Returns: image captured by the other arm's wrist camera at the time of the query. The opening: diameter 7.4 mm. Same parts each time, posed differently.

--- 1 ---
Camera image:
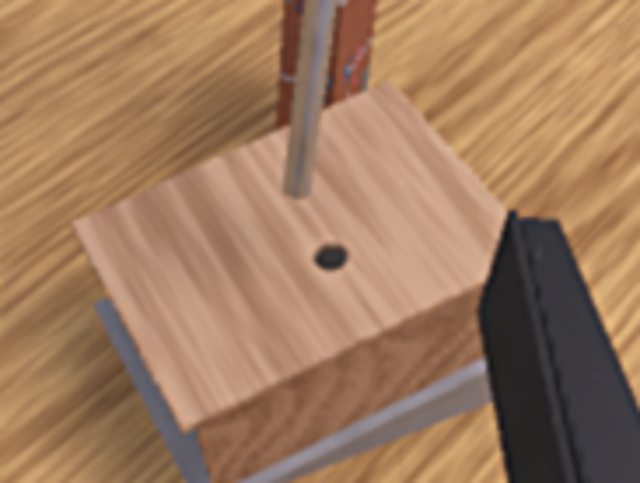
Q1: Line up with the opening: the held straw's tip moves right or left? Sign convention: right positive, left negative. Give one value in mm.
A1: +4.9

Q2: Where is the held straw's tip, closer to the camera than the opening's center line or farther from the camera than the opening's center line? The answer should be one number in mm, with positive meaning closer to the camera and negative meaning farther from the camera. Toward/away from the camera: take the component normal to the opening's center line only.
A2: -3.8

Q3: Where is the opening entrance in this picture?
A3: [330, 256]

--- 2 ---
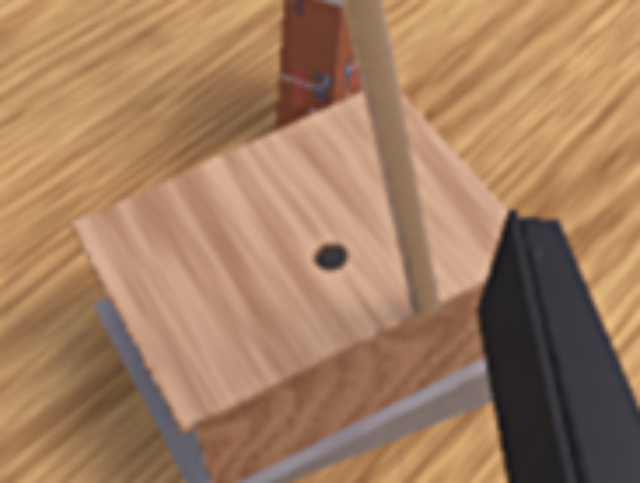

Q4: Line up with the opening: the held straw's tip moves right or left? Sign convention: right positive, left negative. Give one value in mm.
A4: -17.9

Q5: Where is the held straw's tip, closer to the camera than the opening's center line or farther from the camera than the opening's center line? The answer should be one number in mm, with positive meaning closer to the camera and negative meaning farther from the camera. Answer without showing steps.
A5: +14.3

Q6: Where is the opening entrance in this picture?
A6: [330, 256]

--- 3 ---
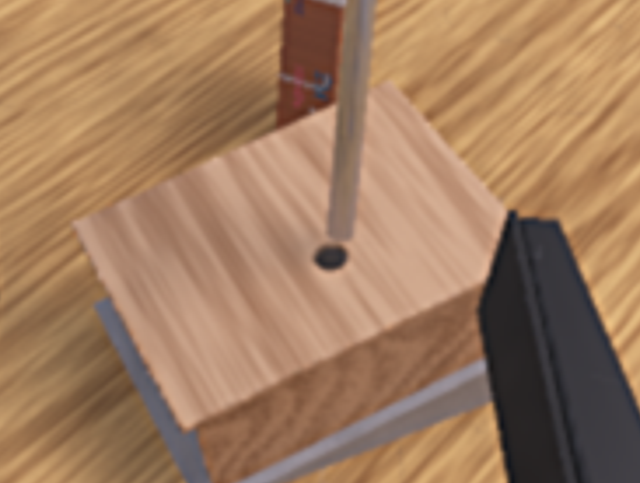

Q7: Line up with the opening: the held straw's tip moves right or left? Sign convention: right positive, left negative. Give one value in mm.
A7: -2.6

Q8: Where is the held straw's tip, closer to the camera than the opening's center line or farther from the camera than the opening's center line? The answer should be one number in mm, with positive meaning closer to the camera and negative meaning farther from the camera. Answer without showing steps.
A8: -2.3

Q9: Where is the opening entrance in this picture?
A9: [330, 256]

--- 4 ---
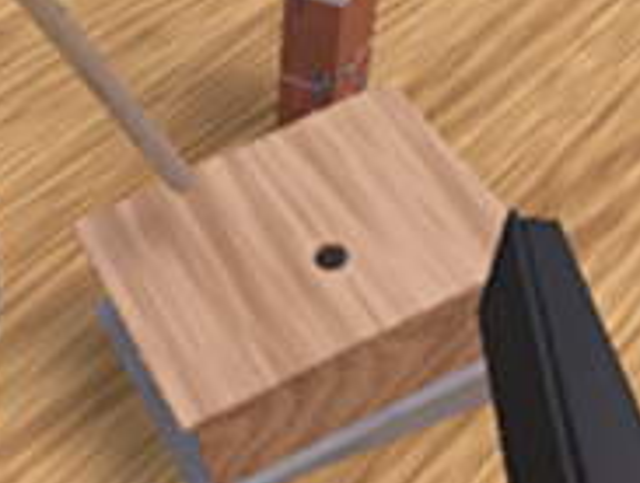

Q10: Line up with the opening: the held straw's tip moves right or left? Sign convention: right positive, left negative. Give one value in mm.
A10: +27.4

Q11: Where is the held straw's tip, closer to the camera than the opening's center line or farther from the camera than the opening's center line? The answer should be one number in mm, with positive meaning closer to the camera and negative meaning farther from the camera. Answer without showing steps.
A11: -17.4

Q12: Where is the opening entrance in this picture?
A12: [330, 256]

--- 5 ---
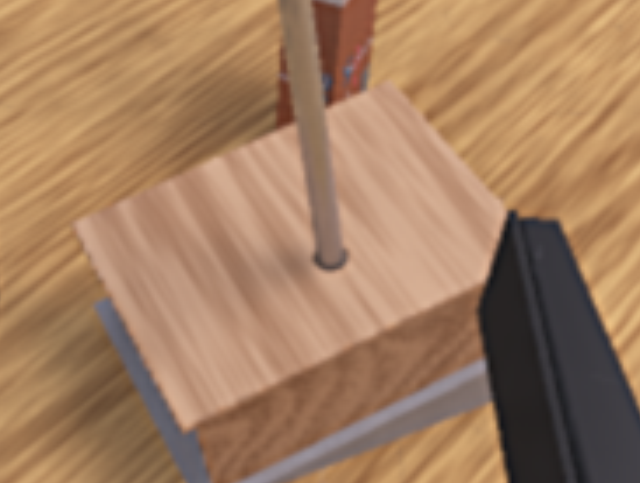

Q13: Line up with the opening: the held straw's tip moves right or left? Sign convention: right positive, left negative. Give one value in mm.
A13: 0.0

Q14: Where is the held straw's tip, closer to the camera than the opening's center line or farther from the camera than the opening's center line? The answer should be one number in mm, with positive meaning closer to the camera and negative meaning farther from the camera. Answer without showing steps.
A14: 0.0

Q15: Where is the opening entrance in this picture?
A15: [330, 256]

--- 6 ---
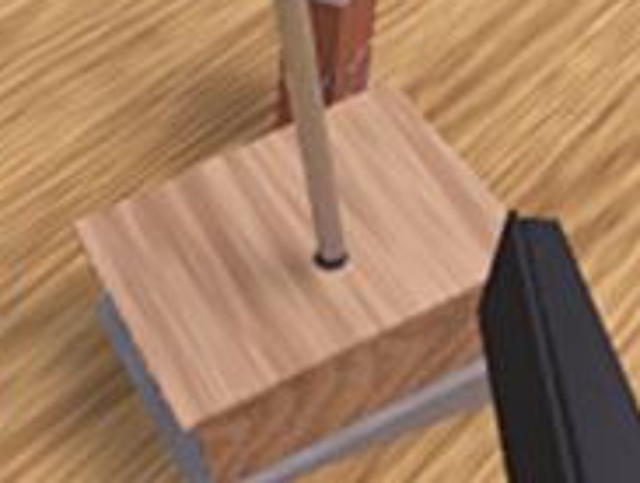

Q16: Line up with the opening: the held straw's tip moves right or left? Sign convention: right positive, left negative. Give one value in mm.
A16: -0.5

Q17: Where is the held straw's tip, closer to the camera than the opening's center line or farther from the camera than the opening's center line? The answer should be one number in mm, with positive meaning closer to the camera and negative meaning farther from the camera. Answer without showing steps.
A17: +0.4

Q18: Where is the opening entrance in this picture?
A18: [330, 256]

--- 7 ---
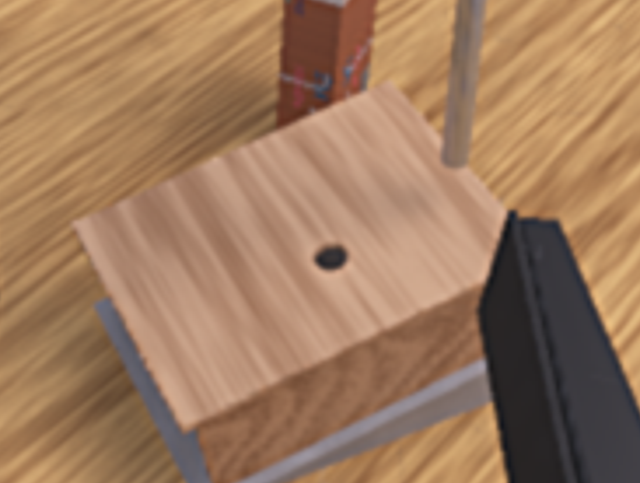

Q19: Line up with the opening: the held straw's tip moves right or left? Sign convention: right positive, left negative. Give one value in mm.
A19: -27.1

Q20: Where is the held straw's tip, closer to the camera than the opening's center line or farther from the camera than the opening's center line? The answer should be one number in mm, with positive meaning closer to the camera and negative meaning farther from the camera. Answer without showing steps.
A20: -14.5

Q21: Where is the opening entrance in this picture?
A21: [330, 256]

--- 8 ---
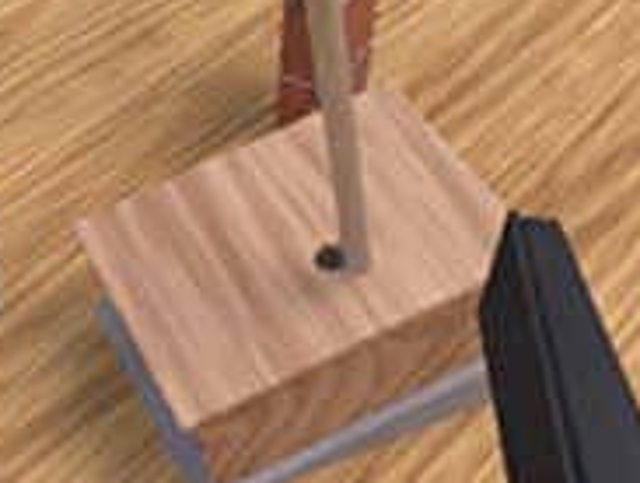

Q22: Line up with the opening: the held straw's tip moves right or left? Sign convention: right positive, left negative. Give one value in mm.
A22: -5.3

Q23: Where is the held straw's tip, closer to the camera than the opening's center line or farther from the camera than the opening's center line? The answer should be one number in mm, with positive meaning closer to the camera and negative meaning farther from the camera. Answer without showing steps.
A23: +5.5

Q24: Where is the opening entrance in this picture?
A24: [330, 256]
